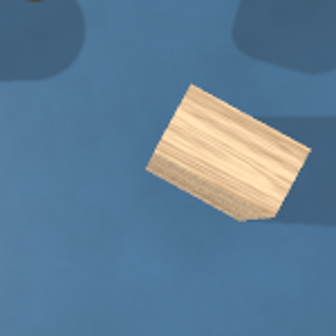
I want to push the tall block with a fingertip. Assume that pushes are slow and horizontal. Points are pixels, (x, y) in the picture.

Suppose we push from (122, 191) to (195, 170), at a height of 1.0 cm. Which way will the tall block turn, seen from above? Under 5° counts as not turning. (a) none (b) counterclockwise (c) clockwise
c
